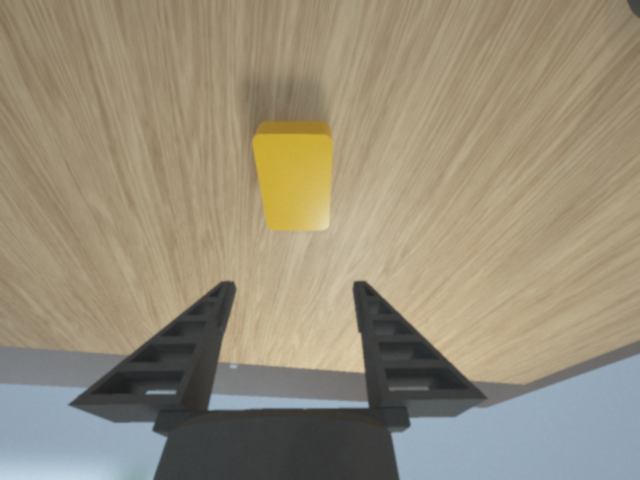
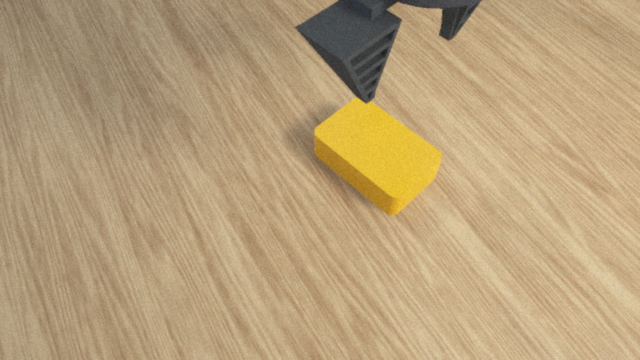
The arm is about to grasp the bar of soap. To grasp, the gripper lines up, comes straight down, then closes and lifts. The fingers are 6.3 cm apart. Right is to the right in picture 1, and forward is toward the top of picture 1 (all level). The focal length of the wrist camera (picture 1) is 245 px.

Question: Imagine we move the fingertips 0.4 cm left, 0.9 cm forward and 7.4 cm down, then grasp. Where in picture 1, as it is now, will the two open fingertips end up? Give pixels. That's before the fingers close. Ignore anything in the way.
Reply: (251, 194) and (337, 195)

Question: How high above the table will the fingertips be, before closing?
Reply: 2.8 cm

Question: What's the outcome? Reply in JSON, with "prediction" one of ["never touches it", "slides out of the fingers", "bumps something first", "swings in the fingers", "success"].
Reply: {"prediction": "never touches it"}

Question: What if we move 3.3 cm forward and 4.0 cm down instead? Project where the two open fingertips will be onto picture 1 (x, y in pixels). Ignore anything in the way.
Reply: (238, 191) and (349, 192)

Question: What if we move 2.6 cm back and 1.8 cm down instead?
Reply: (251, 286) and (346, 286)
